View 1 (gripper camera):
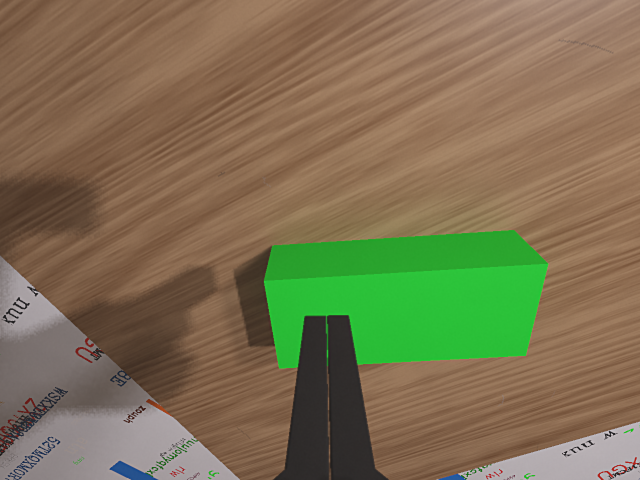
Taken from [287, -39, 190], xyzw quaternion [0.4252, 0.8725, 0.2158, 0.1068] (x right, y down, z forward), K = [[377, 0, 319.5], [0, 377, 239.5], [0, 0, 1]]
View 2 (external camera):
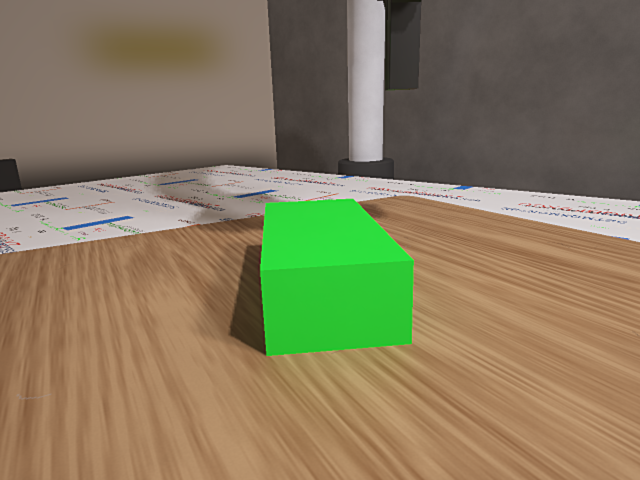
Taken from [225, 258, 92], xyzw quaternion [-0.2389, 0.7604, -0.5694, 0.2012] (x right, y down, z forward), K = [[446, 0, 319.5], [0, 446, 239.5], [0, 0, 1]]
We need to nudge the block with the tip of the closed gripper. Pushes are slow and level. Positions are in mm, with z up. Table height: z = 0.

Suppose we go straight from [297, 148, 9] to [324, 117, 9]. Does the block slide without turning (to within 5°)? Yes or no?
Yes
